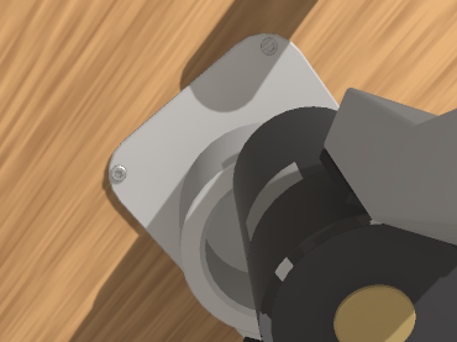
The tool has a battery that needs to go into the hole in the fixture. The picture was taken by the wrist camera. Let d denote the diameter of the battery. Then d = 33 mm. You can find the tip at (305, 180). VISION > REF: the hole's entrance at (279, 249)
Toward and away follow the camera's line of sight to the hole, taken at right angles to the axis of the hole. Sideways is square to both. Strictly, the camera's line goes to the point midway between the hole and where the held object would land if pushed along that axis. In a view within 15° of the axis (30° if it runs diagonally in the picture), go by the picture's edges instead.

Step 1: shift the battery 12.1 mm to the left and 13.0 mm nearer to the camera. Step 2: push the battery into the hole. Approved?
Not yet. That move goes the wrong way. Tilt the battery's back end 2° nearer to the camera, pivoting on its tip. Move the battery 12.1 mm to the left and 13.0 mm further from the camera. Then slide it straight in.
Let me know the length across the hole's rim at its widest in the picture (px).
151 px
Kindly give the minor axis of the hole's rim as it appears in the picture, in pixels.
136 px
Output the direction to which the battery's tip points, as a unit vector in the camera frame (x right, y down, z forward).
[0.00, -0.48, 0.88]
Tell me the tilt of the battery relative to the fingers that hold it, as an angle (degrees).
0°
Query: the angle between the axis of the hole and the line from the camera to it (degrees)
24°
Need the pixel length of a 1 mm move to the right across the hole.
4.2
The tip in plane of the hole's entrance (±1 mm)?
yes
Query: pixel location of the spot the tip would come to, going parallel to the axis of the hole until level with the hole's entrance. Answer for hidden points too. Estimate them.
(305, 178)
